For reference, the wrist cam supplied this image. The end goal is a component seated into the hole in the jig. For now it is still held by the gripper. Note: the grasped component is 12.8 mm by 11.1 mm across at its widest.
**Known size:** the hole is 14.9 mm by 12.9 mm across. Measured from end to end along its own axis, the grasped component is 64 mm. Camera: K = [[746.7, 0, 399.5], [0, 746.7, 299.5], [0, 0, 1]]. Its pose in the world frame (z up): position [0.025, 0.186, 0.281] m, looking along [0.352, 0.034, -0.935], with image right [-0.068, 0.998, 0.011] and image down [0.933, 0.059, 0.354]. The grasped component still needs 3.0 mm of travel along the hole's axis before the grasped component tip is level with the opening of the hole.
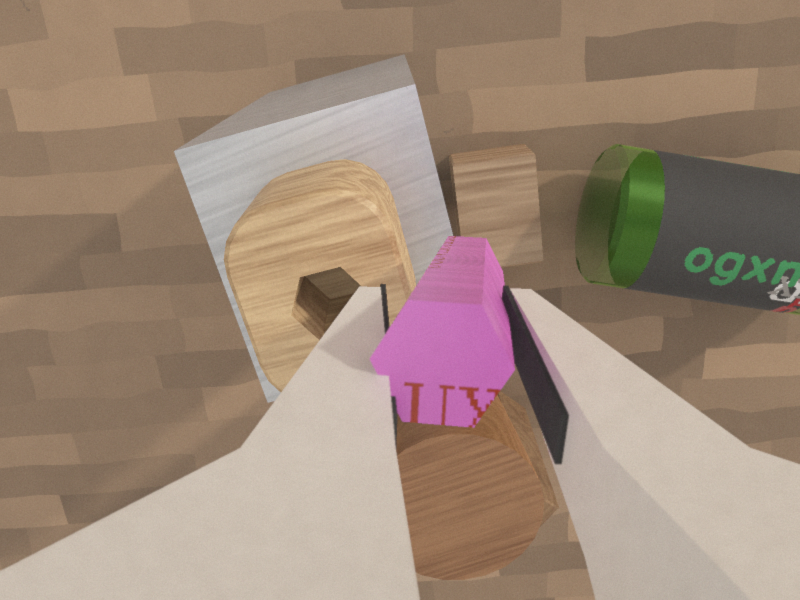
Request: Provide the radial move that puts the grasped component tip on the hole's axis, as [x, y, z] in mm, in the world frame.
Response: [9.2, -23.0, 0.0]
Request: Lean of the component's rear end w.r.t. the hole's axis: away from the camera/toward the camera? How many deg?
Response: Toward, 10.9°
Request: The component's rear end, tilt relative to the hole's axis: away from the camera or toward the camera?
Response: Toward
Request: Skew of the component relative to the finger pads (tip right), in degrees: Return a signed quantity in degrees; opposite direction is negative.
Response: 10.2
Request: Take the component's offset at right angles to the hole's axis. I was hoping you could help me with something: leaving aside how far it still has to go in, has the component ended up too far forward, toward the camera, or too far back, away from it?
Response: forward
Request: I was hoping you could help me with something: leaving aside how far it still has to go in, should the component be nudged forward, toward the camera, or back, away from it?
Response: back
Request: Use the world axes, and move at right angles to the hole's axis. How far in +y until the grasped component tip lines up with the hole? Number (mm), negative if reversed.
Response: -23.0
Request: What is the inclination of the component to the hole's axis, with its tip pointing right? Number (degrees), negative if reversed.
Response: 7.2
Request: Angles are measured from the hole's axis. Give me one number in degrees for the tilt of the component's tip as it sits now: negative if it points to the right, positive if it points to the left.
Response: -7.2°
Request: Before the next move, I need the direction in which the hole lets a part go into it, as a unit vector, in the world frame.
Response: [0.00, 0.00, -1.00]
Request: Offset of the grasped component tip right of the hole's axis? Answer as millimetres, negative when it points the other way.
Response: 23.7
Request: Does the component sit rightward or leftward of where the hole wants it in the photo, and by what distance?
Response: Rightward, 23.7 mm
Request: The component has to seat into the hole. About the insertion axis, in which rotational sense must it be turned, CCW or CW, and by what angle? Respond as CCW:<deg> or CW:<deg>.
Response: CCW:16.9
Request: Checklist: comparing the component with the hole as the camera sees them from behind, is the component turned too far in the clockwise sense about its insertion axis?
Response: Yes
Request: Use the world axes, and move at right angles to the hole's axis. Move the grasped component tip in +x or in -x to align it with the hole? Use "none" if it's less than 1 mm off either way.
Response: +x
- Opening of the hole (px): (330, 305)
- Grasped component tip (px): (465, 269)
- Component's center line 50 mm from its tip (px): (449, 331)
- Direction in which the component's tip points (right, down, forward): [0.12, -0.17, 0.98]
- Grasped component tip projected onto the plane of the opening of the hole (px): (463, 263)
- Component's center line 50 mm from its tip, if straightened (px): (507, 413)
